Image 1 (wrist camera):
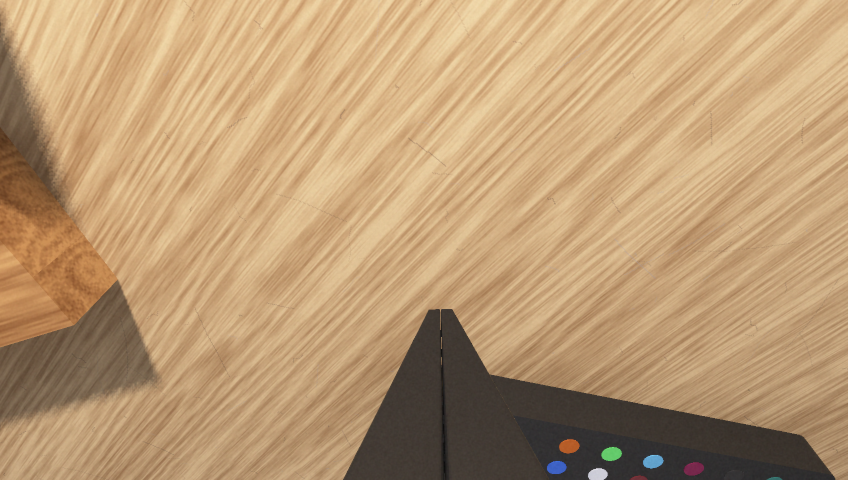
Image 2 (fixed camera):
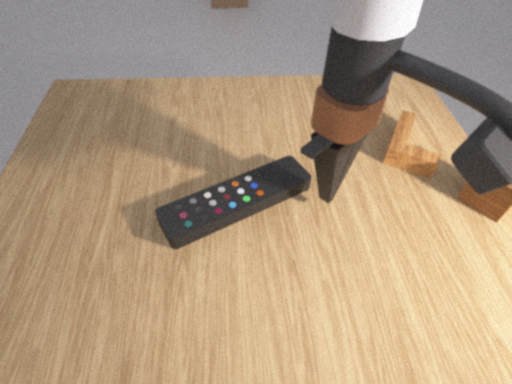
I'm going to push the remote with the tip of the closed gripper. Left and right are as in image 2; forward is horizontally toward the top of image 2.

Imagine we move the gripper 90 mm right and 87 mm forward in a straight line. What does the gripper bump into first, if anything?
The L-shaped wooden piece
